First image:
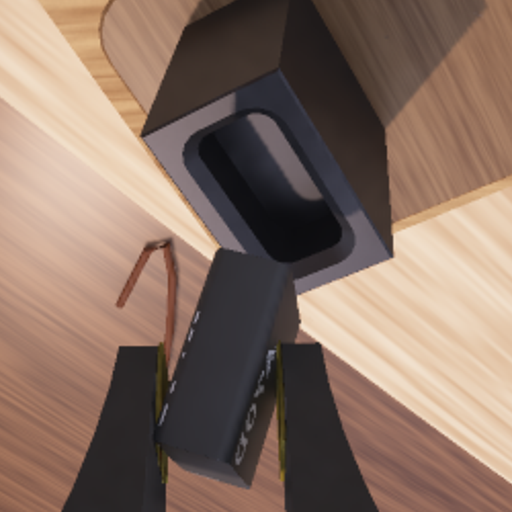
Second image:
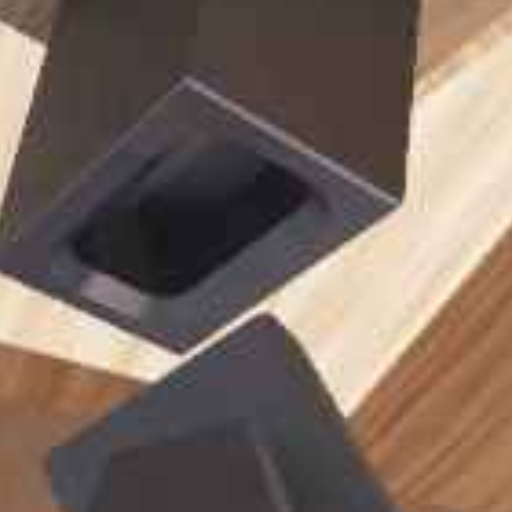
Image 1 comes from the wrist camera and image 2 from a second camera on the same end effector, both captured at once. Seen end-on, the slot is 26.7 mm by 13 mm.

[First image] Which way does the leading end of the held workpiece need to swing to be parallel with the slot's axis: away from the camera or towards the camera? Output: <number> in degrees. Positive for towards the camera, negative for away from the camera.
-31

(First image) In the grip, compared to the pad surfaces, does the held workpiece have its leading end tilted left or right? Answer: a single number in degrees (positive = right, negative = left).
19

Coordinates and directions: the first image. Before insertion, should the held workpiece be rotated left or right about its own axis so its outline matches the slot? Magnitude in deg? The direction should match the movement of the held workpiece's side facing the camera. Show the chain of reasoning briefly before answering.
Across its leading end, its midline runs from [226, 280] to [296, 298]
Matched to the slot, that would run from [233, 288] to [290, 290]
So it's rolled about 31° right
Final answer: Left, 31°

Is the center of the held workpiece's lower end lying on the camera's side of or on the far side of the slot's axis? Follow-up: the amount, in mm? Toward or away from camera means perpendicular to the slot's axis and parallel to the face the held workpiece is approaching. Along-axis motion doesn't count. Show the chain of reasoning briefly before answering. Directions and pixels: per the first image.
The first image: leading end at [261, 289], slot at [271, 200]
The second image: leading end at [173, 403], slot at [183, 239]
Let g be the gap along the axis, d the offset away from the first image's camera, and s the offset to the right in the first image
s ≈ 0.3 mm
In the first image it looks 12.1 mm out along the axis: 0.56 g + 0.83 d = 12.1
In the second image it looks 14.1 mm out along the axis: 0.81 g - 0.27 d - 0.52 s = 14.1
Solving: g = 18.3 mm, d = 2.2 mm
Final answer: Far side, 2.2 mm

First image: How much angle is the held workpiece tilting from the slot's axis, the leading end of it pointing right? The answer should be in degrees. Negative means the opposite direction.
10

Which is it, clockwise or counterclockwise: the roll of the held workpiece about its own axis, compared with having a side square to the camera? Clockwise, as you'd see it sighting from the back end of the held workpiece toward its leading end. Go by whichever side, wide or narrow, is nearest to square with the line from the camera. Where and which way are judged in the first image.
Counterclockwise
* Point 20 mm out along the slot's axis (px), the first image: [260, 284]
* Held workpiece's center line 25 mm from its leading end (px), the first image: [204, 465]
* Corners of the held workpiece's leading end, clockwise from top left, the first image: [214, 245], [291, 264], [301, 326], [237, 309]
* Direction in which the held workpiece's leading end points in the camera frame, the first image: [0.27, -0.89, 0.38]
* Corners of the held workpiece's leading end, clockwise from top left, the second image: [31, 463], [266, 307], [306, 346], [89, 491]
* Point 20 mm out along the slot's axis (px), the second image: [147, 423]
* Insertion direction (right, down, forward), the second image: [0.06, -0.83, 0.55]
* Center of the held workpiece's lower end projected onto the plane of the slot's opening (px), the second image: [204, 235]
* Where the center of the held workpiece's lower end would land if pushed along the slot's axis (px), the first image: [271, 212]
